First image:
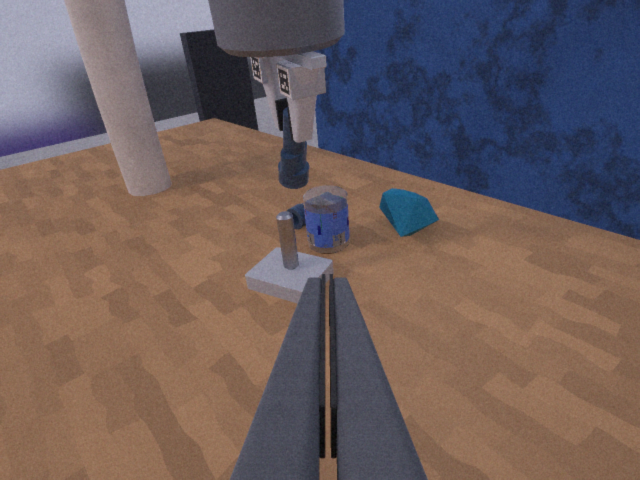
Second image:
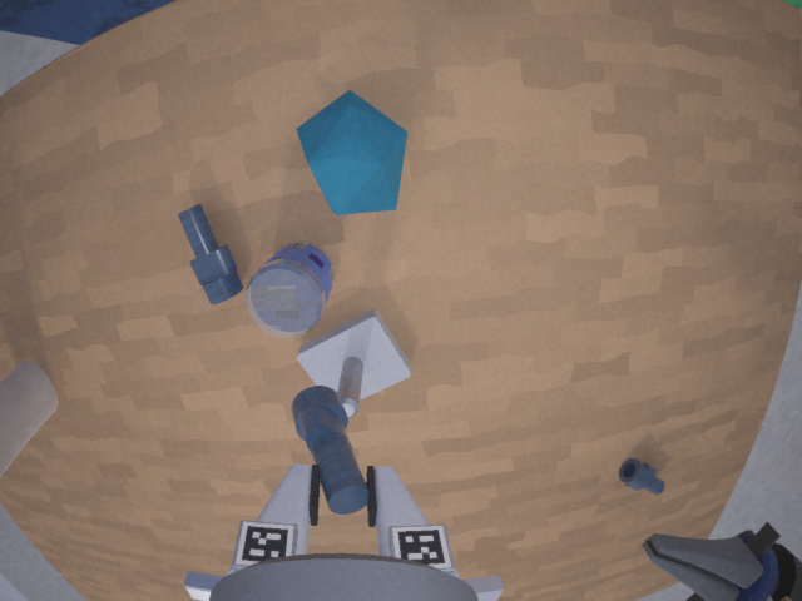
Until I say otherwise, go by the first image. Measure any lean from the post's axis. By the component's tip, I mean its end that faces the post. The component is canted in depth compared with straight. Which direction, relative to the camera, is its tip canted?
Away from the camera
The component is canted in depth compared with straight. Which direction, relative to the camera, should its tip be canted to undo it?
Toward the camera
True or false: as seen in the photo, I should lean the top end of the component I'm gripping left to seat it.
True
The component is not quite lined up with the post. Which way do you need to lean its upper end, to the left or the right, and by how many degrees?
To the left, 6°
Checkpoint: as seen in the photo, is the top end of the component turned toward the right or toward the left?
right
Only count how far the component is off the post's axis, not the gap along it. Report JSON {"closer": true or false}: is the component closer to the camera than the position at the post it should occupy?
{"closer": false}
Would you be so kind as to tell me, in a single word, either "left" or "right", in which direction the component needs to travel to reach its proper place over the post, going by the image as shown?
left
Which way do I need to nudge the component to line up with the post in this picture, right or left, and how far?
Left, 10.1 mm
